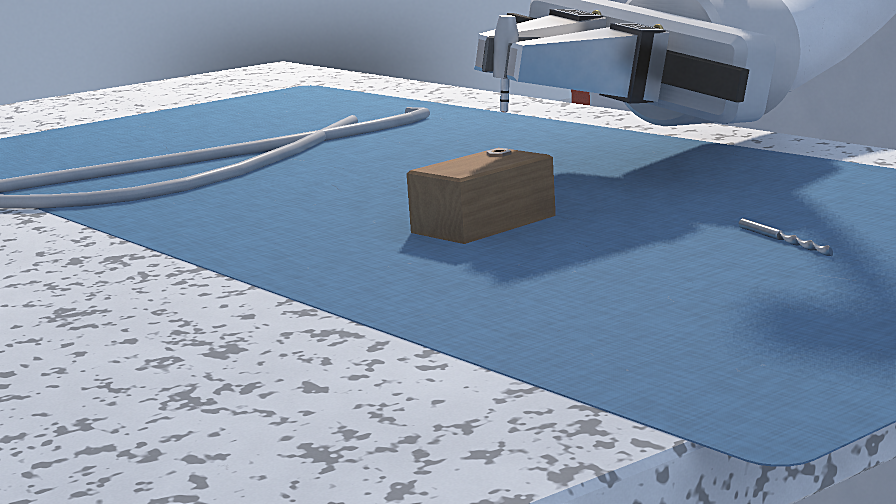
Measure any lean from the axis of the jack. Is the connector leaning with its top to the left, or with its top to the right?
Top to the right
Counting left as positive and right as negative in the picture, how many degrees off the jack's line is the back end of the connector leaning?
-5°
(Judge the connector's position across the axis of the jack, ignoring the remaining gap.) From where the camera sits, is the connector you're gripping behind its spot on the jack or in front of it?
Behind
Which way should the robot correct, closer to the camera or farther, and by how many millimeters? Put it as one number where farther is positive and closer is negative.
-3.3 mm
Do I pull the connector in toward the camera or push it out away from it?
Pull it in toward the camera, 3.3 mm.
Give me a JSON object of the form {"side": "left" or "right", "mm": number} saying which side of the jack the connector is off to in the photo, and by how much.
{"side": "right", "mm": 3.0}
